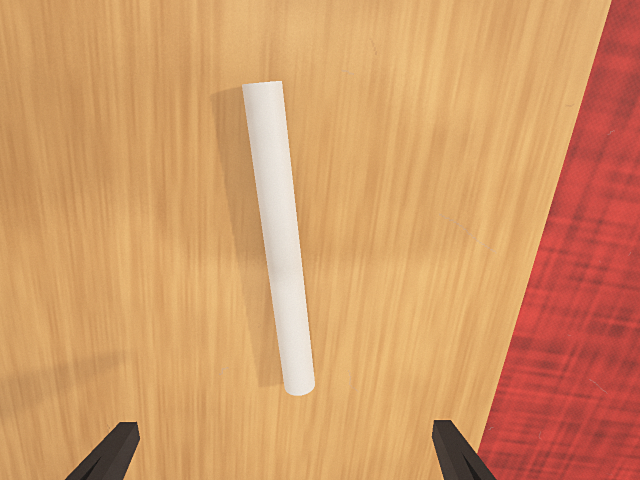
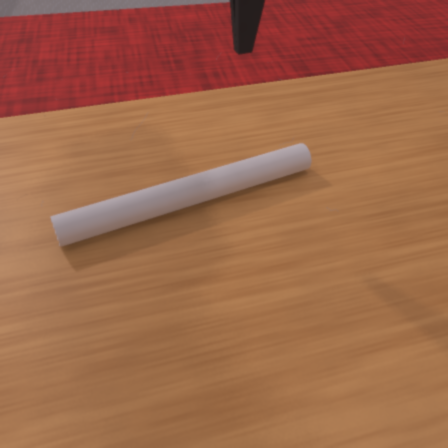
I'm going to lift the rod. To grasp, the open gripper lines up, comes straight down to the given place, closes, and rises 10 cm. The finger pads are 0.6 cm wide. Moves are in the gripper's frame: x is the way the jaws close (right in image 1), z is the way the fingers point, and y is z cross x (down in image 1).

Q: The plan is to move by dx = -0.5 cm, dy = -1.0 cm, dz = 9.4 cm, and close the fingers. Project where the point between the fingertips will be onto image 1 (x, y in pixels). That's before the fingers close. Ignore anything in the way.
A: (287, 258)

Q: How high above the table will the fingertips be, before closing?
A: 0.7 cm

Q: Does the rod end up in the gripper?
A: Yes

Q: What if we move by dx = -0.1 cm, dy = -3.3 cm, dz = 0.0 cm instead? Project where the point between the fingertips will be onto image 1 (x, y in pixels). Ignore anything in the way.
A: (279, 324)

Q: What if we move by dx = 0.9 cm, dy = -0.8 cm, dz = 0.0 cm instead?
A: (318, 407)

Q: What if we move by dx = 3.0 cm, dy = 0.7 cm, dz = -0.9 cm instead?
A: (399, 477)

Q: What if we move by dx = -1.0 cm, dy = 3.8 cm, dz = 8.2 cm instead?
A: (276, 360)
